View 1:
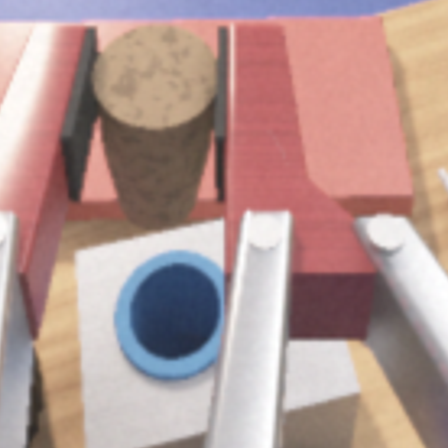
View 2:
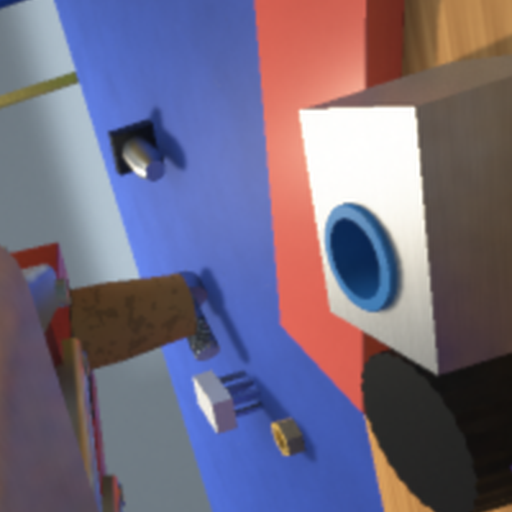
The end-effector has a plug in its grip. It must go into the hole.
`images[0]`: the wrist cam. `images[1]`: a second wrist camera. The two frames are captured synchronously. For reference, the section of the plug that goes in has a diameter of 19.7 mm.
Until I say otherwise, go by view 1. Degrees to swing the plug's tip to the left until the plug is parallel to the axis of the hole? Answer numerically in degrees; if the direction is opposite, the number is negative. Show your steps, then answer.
Tip at (158, 192)
30 mm back along its center line: (157, 95)
If it were straight, that would be at (142, 95)
The difference has a component of 14.3 px to the right
At about 5.97 px/mm, that's 14.3 / 5.97 = 2.4 mm
Its tail end leans asin(2.4 / 30) = 5° that way, so its tip points to the left
Final answer: -5
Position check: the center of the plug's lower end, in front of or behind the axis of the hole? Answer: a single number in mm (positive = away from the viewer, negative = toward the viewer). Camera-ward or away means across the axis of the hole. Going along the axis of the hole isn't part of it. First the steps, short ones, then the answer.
View 1: tip at (158, 192), hole at (175, 309)
View 2: tip at (185, 304), hole at (353, 259)
Let g be the gap along the axis, d the offset away from view 1's camera, and s the offset to the right in view 1
s ≈ 0.3 mm
In view 1 it looks 20.1 mm out along the axis: 0.41 g + 0.91 d = 20.1
In view 2 it looks 37.5 mm out along the axis: 0.89 g + 0.41 d - 0.17 s = 37.5
Solving: g = 40.4 mm, d = 3.9 mm
Final answer: 3.9
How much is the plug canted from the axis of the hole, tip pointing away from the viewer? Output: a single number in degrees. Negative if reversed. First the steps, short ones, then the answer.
Tip at (158, 192)
30 mm back along its center line: (157, 95)
If it were straight, that would be at (142, 95)
The difference has a component of 3.0 px toward the viewer
At about 4.88 px/mm, that's 3.0 / 4.88 = 0.6 mm
Its tail end leans asin(0.6 / 30) = 1° that way, so its tip points away from the viewer
Final answer: 1
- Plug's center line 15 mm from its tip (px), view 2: (125, 318)
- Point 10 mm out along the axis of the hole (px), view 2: (313, 271)
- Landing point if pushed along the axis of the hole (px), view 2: (344, 254)
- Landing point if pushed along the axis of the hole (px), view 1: (173, 291)
